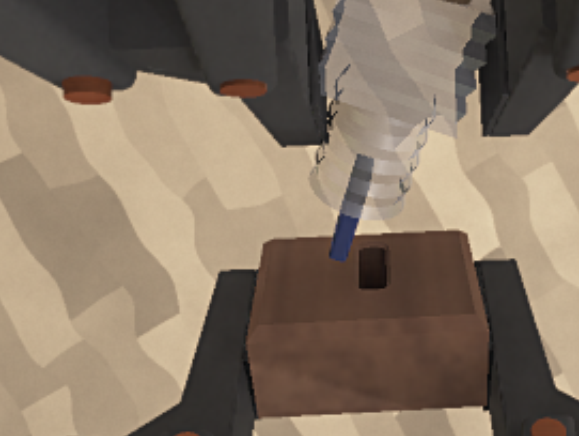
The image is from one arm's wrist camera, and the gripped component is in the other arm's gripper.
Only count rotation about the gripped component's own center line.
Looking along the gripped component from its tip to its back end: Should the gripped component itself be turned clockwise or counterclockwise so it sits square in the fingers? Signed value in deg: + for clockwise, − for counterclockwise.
5
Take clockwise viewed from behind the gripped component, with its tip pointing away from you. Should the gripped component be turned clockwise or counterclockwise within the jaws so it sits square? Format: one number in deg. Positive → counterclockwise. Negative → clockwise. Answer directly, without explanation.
5
